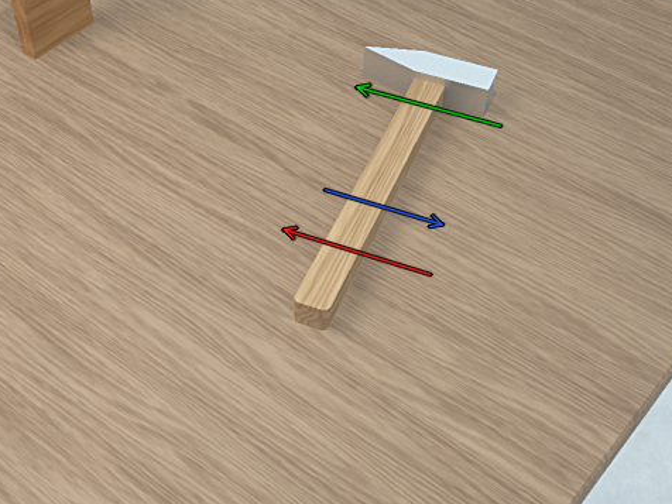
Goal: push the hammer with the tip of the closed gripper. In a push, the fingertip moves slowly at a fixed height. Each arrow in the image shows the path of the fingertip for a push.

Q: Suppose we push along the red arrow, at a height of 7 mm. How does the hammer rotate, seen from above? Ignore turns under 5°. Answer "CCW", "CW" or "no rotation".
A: CW

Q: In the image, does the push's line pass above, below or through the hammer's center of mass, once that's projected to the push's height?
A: Below it

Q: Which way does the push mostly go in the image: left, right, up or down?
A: left

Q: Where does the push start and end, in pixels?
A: From [430, 274] to [284, 229]
